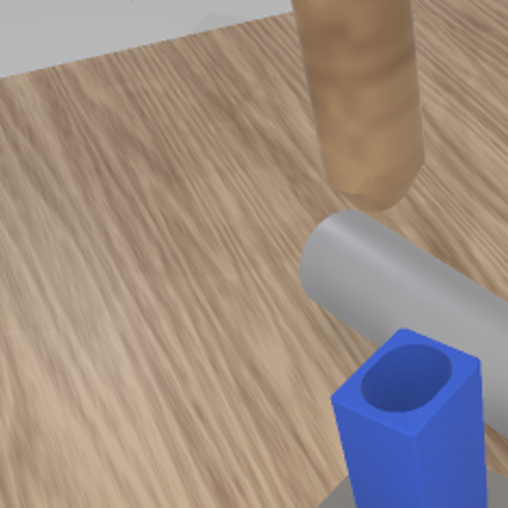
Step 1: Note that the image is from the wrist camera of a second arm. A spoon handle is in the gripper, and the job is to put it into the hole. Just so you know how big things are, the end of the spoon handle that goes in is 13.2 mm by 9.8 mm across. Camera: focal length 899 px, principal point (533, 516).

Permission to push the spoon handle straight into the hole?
Yes. It's lined up and straight, so slide it straight in.

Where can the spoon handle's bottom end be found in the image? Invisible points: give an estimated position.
(379, 193)

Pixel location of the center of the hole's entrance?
(406, 377)

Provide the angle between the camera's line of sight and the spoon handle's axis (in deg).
58

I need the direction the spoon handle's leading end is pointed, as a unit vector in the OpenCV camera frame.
[-0.01, 0.61, 0.79]

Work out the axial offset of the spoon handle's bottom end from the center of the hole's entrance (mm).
30.0

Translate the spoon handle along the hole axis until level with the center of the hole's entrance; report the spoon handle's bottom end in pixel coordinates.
(405, 376)

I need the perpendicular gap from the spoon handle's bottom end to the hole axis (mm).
0.3
